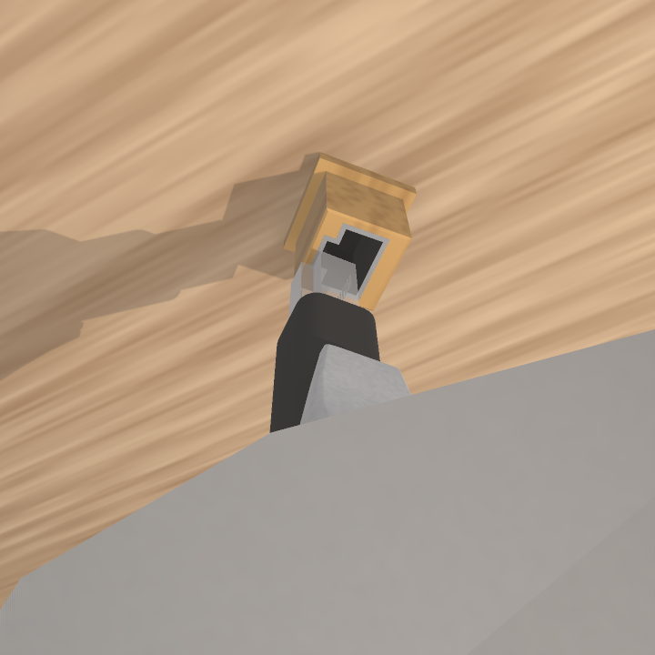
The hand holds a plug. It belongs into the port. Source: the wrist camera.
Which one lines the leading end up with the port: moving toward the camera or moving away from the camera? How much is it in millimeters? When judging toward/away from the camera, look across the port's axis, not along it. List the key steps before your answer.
Leading end at (324, 282), port at (351, 263)
Gap along the axis ≈ 1.8 mm
Pushed straight in, it lands at (324, 277)
Its miss has a component of 12.9 px away from the camera
Scale that way ≈ 4.76 px/mm
Offset = 12.9 / 4.76 = 2.7 mm
Final answer: Toward, 2.7 mm

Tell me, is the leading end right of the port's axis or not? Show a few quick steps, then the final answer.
Leading end at (324, 282), port at (351, 263)
Gap along the axis ≈ 1.8 mm
Pushed straight in, it lands at (324, 277)
Its miss has a component of 27.2 px left
Scale that way ≈ 5.56 px/mm
Offset = 27.2 / 5.56 = 4.9 mm
Final answer: No

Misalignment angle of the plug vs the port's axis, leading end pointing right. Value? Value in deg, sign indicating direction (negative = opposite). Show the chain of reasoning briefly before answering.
Leading end at (324, 282)
10 mm back along its center line: (325, 314)
If it were straight, that would be at (325, 314)
The difference has a component of 0.2 px right
At about 5.99 px/mm, that's 0.2 / 5.99 = 0.0 mm
Its tail end leans asin(0.0 / 10) = 0° that way
Final answer: 0

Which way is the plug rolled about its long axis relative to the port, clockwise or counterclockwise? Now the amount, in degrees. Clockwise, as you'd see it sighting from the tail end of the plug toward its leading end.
Clockwise, 3°
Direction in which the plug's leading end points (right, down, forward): [-0.01, -0.59, 0.81]
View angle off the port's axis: 31°
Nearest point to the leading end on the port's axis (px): (351, 268)
